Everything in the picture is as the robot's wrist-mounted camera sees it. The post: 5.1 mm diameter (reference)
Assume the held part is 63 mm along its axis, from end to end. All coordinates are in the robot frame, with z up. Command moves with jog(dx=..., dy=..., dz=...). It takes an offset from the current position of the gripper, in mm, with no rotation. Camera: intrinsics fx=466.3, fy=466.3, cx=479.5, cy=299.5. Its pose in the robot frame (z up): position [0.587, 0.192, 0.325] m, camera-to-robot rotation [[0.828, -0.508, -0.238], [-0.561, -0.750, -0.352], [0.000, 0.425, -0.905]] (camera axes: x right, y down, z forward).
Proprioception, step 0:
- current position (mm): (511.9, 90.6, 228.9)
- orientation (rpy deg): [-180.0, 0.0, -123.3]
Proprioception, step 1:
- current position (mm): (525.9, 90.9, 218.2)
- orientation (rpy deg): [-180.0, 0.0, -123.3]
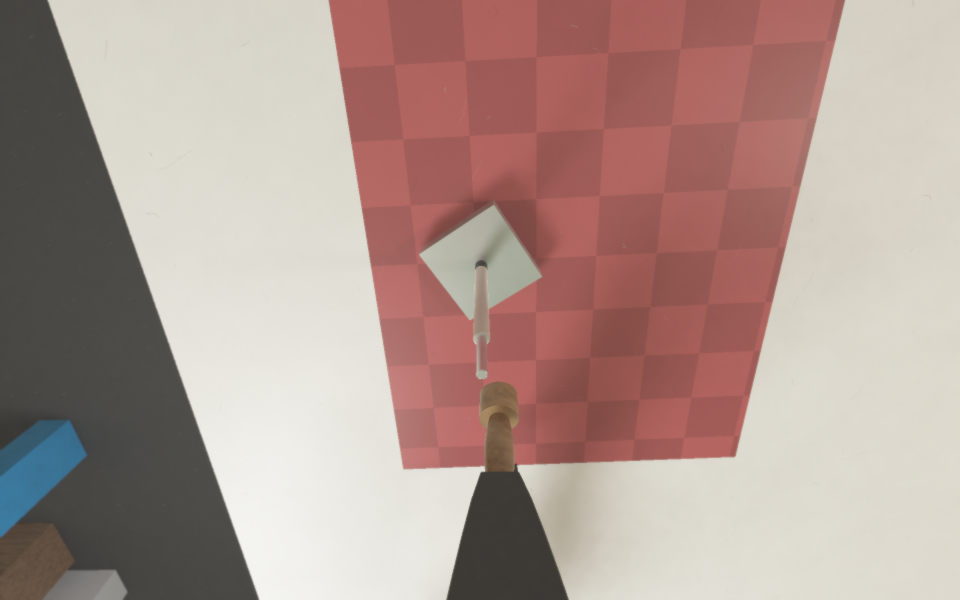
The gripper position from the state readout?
(525.9, 90.9, 218.2)
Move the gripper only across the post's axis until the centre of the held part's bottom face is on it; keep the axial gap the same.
jog(dx=-10.5, dy=-4.1, dz=0.0)
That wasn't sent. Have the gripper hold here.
jog(dx=0.0, dy=0.0, dz=0.0)
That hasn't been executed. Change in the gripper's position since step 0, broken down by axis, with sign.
(14.0, 0.3, -10.7)
